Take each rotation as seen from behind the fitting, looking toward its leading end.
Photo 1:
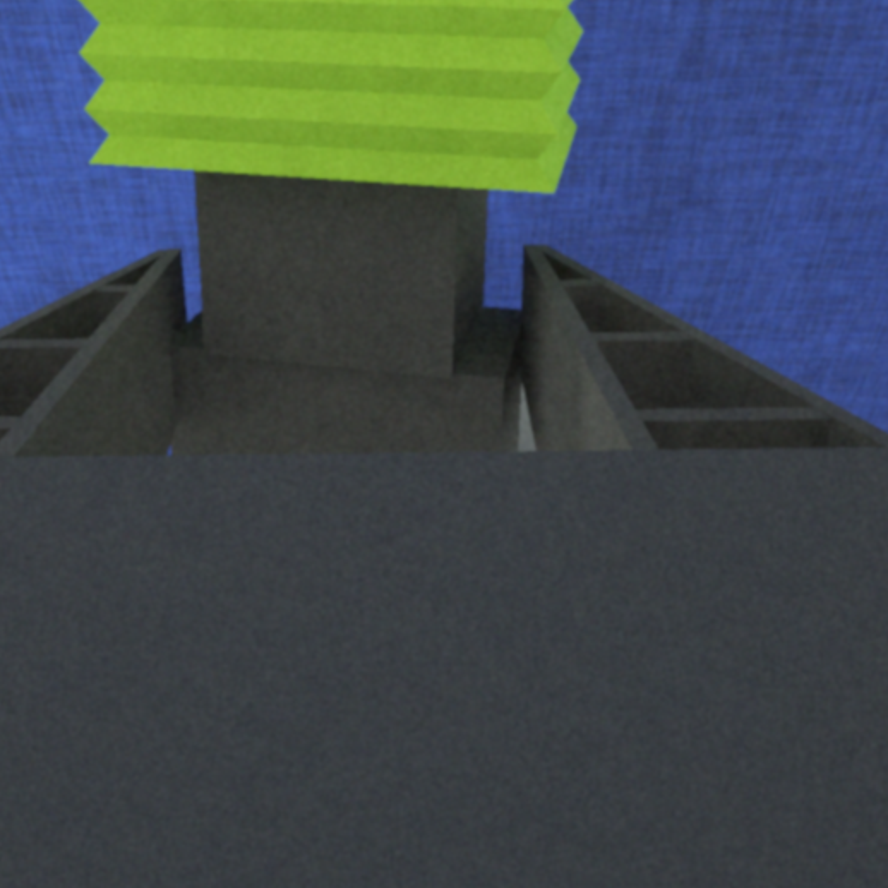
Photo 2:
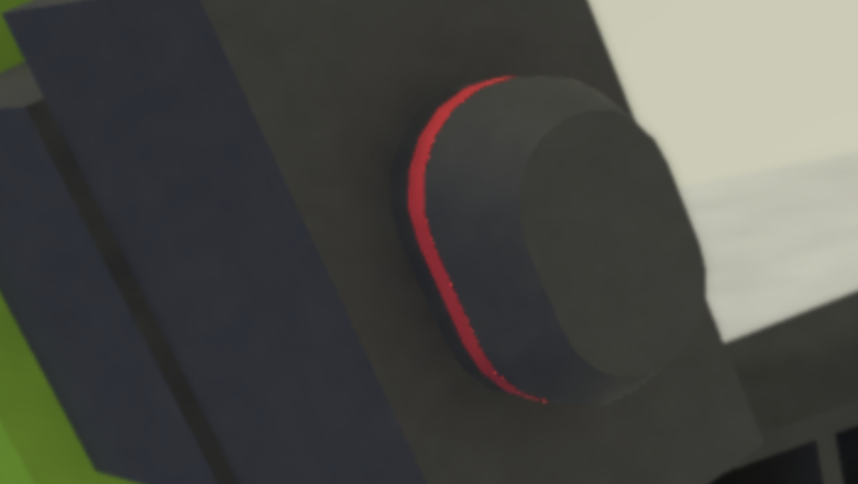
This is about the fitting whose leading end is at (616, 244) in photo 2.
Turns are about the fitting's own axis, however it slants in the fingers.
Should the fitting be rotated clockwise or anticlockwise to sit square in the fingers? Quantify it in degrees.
Anticlockwise, 13°
